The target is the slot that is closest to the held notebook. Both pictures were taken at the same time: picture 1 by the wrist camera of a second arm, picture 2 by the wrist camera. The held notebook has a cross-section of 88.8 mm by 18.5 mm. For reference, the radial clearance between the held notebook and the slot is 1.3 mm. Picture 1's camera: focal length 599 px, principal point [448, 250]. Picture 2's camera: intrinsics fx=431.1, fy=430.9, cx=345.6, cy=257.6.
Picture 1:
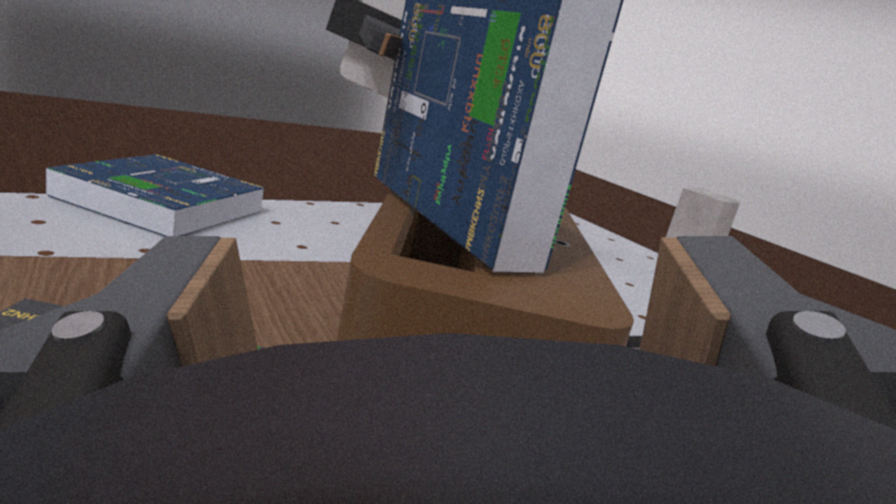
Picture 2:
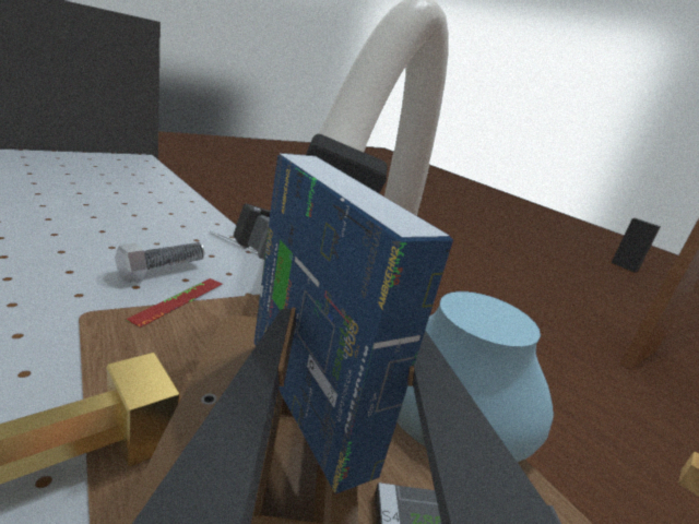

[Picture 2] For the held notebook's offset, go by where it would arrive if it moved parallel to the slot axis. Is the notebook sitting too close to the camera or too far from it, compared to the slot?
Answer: Too far

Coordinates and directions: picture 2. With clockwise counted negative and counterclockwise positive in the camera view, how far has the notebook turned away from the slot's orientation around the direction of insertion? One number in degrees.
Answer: +29°

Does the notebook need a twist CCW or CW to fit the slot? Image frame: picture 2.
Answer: It needs a 29° twist CW.

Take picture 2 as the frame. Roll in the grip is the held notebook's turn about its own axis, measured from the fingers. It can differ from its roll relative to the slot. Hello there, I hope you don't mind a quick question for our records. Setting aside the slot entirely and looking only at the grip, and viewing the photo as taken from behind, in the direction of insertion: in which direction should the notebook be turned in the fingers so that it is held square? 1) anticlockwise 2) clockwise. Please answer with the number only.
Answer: 2

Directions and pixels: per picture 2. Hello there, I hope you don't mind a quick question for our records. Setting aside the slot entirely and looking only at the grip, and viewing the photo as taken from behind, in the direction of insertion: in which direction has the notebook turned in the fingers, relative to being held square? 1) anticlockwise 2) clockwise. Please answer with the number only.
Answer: 1

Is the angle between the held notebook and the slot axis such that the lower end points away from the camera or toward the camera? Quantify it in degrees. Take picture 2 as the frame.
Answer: 0°
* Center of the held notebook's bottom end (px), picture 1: [446, 217]
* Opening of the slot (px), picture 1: [445, 217]
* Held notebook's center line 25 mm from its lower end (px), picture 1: [462, 142]
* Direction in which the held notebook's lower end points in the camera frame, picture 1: [-0.21, 0.93, 0.31]
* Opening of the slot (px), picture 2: [305, 413]
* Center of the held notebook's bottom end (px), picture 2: [306, 401]
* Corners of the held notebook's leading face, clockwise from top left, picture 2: [255, 344], [286, 339], [376, 479], [336, 494]
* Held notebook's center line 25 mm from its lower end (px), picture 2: [315, 354]
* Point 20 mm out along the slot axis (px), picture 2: [312, 375]
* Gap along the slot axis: 1.6 mm
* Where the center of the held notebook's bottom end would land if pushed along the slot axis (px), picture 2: [305, 404]
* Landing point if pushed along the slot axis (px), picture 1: [445, 221]
